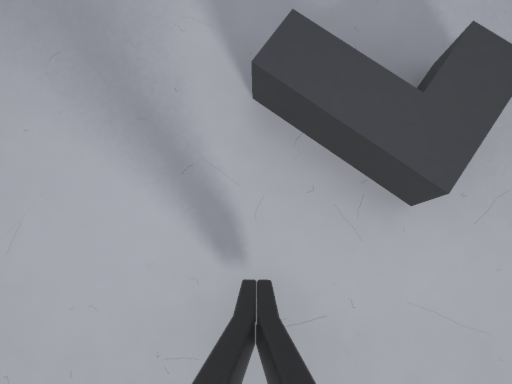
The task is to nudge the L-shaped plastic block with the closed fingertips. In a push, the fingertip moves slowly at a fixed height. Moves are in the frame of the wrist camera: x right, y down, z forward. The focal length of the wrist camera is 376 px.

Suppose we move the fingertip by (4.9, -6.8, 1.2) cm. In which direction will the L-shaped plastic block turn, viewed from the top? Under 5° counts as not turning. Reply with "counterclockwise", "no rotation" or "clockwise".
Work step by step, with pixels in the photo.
The push goes from (256, 294) to (373, 123).
In the photo, it goes mostly up.
The center of mass is at (385, 108). Projected to the push's height, it's at (382, 112).
The push's line passes through the center of mass.
Pushing up, through the center of mass, slides it with almost no turn.
Answer: no rotation
